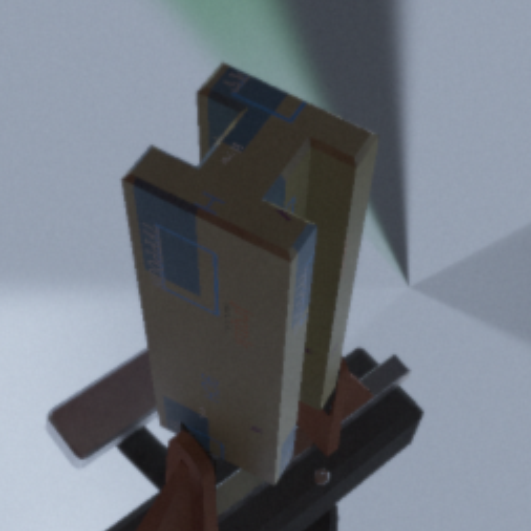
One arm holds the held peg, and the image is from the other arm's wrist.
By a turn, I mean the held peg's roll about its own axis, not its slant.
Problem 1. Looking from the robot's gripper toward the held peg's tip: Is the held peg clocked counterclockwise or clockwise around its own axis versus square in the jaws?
Clockwise
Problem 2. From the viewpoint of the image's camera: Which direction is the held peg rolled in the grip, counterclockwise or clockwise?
Counterclockwise
